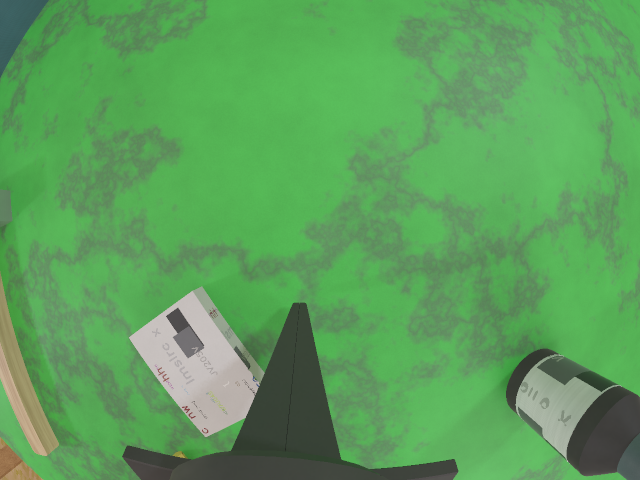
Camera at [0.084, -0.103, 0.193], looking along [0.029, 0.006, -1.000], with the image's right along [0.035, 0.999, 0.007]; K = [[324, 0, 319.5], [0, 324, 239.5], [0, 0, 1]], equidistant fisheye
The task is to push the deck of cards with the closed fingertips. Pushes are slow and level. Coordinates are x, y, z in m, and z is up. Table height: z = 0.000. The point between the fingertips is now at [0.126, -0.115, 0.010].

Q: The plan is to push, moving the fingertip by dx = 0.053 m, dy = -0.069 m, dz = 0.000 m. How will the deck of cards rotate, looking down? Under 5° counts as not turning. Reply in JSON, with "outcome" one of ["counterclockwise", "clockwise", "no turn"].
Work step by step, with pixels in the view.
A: The push goes from [299, 304] to [197, 383].
In the view, it goes mostly left.
The center of mass is at [201, 366].
The push's line passes below the center of mass.
Pushing left, below the center of mass, turns it clockwise.
Answer: {"outcome": "clockwise"}
